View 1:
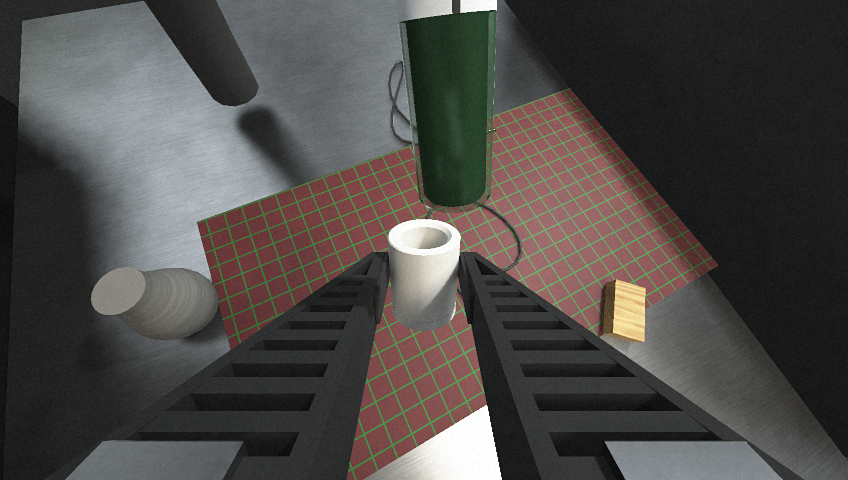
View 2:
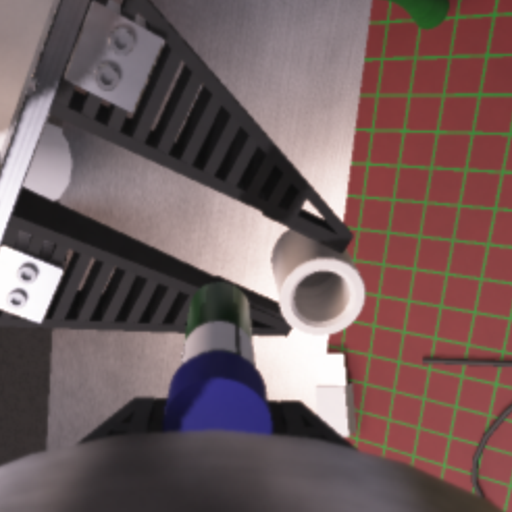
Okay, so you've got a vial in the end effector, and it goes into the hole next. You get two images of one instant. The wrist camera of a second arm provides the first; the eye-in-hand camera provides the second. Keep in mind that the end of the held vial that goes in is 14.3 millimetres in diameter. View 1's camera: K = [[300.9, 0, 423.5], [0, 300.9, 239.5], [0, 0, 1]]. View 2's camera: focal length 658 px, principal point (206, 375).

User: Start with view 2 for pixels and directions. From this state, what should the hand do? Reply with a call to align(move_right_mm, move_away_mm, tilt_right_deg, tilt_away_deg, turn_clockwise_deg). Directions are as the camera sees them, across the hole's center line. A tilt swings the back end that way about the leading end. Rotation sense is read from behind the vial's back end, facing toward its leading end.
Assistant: align(26.5, 14.9, 0, 7, 0)

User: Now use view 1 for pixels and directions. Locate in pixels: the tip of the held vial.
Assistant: (454, 197)

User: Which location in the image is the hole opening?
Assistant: (424, 234)

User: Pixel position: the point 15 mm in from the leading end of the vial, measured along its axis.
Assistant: (451, 119)

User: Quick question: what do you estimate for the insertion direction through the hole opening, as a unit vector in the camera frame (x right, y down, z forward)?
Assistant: [0.00, 0.87, 0.50]

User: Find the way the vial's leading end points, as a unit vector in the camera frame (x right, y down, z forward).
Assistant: [0.10, 0.82, 0.56]

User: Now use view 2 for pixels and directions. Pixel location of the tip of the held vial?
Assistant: (219, 309)

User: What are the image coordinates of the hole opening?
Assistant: (322, 298)

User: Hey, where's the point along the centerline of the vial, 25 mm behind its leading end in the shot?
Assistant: (218, 347)

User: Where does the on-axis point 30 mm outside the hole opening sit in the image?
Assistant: (341, 349)

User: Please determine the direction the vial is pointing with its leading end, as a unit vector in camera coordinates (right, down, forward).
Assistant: [0.02, -0.41, 0.91]

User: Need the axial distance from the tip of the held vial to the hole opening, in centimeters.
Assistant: 2.49

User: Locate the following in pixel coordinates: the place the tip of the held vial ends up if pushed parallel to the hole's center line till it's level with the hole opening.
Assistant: (218, 270)

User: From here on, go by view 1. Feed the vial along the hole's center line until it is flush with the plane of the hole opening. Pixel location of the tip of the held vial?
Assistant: (449, 293)

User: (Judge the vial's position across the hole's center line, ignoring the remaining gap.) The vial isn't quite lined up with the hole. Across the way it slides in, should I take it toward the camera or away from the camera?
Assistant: away
